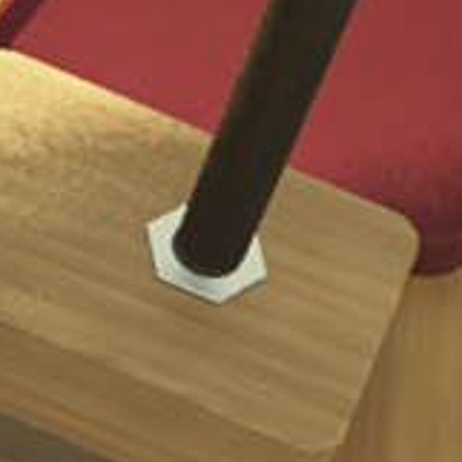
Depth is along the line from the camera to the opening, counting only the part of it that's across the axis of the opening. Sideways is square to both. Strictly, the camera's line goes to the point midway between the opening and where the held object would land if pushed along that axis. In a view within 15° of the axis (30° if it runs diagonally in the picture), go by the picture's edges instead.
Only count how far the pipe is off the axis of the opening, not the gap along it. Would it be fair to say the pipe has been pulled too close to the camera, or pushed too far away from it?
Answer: pulled
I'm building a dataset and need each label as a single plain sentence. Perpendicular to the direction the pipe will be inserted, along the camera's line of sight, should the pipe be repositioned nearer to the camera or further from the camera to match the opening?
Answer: It should be repositioned further from the camera.
